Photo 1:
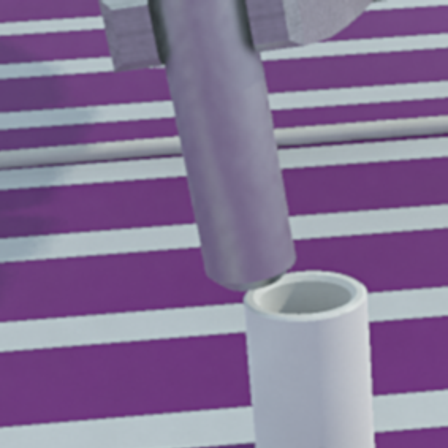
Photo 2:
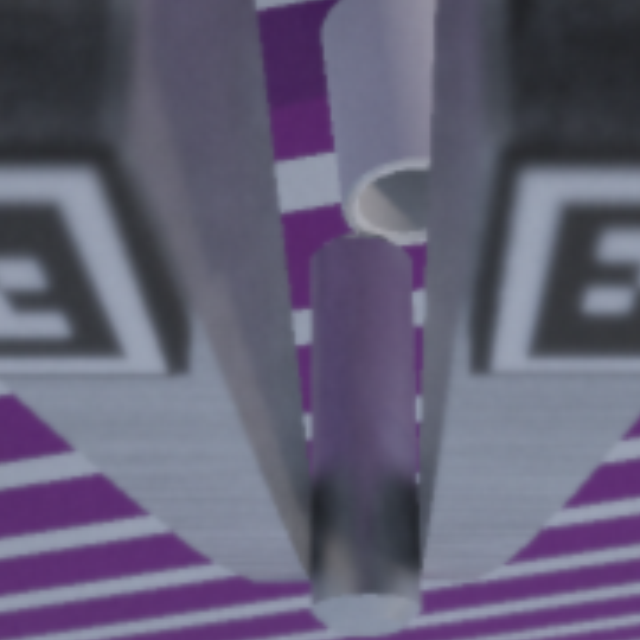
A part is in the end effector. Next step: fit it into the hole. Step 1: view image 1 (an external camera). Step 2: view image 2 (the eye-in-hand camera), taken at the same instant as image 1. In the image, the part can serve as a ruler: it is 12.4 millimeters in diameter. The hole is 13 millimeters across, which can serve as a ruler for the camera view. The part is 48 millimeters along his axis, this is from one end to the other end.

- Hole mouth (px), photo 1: (305, 293)
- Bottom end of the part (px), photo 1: (253, 277)
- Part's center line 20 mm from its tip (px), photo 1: (227, 139)
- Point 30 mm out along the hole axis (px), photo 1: (291, 83)
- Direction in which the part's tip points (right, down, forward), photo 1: [0.14, 0.87, 0.48]
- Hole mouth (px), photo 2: (412, 205)
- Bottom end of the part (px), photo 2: (361, 251)
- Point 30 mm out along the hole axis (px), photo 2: (443, 428)
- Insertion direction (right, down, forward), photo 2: [-0.12, -0.94, 0.31]
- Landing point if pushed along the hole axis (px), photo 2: (358, 224)
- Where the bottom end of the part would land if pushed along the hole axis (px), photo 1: (255, 303)
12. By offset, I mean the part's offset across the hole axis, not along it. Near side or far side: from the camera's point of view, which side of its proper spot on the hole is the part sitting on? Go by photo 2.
Far side
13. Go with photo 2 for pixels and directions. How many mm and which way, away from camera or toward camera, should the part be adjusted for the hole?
2.4 mm toward the camera.
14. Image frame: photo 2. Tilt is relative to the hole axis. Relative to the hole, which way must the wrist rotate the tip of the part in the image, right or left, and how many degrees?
Left, 6 degrees
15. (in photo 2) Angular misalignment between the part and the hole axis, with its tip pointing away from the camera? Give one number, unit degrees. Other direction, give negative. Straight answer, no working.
-1
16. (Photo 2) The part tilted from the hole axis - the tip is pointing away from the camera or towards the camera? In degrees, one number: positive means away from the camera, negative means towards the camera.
-1
